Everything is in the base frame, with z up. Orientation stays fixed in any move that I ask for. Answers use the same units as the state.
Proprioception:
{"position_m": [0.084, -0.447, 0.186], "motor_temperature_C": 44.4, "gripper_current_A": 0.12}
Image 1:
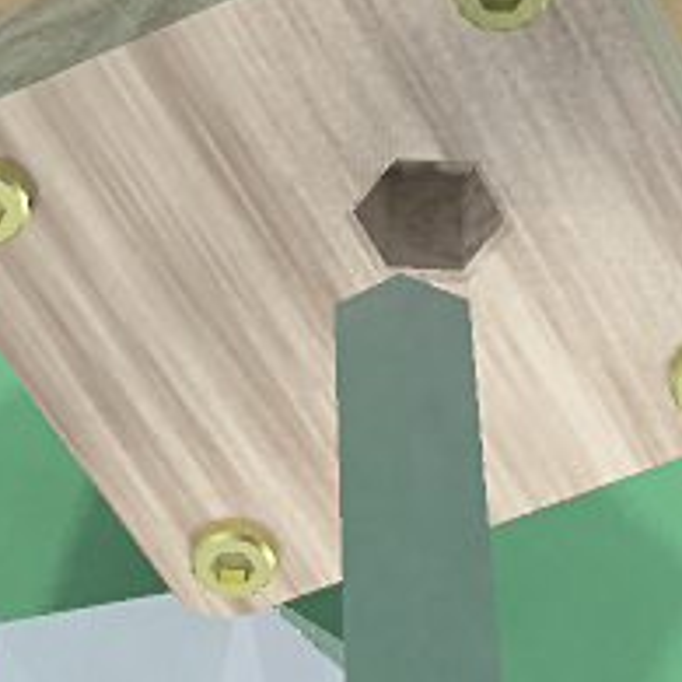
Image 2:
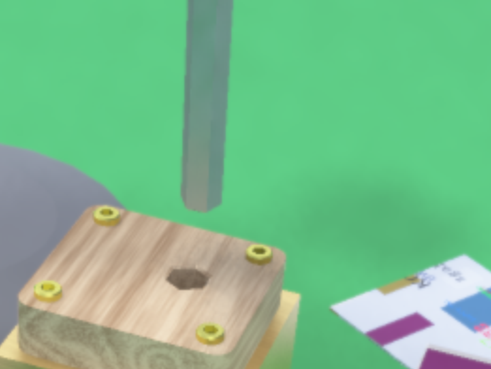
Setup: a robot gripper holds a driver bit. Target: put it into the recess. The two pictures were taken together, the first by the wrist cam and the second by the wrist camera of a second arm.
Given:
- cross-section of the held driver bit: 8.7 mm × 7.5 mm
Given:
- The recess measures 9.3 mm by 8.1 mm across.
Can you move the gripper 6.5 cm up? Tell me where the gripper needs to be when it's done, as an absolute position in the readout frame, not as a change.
[0.084, -0.447, 0.251]
